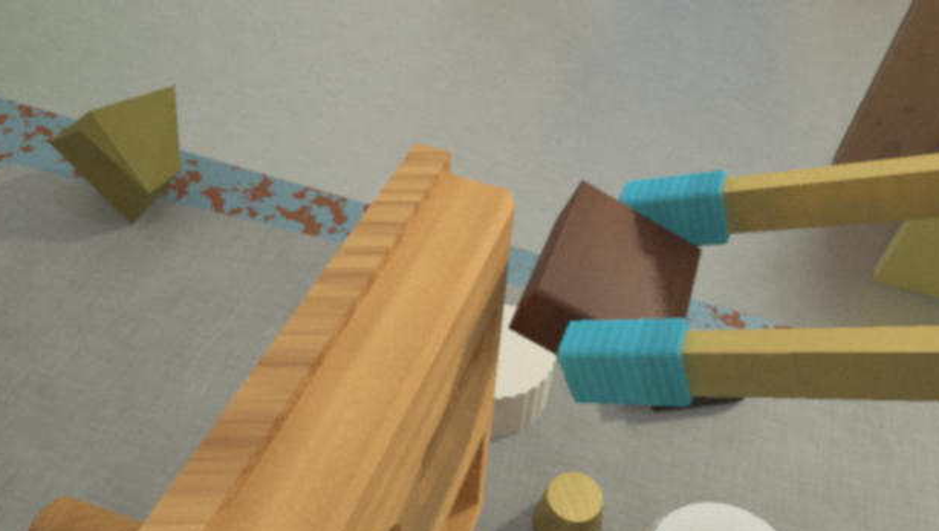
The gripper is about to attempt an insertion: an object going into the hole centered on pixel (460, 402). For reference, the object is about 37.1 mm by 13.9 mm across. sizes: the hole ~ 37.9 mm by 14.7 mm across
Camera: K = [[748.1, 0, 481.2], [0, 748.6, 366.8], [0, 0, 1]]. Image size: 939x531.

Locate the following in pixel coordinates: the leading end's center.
(546, 250)

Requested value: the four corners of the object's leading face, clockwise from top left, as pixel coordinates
(583, 176), (535, 289), (505, 331), (555, 220)

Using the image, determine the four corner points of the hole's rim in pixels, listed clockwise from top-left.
(494, 313), (490, 357), (424, 498), (423, 460)

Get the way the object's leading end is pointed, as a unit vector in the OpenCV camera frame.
[-0.87, -0.48, -0.09]

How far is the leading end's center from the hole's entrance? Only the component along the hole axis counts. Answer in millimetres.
6.5 mm

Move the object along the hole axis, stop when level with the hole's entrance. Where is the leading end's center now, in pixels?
(516, 242)

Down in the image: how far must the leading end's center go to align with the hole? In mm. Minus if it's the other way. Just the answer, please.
34.6

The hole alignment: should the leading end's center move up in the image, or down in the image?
down

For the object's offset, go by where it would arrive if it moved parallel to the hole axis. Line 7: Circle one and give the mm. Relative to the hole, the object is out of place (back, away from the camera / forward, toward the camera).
Back, away from the camera, 6.2 mm

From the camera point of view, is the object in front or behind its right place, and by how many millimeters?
Behind, 6.2 mm

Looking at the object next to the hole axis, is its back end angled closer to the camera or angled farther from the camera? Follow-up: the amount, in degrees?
15° farther

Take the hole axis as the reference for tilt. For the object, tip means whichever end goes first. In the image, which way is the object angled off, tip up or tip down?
Tip up

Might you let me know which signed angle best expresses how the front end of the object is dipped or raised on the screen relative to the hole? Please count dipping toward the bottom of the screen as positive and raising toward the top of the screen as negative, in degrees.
-12°

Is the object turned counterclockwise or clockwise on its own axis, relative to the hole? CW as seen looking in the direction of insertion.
clockwise

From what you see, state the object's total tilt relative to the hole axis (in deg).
19
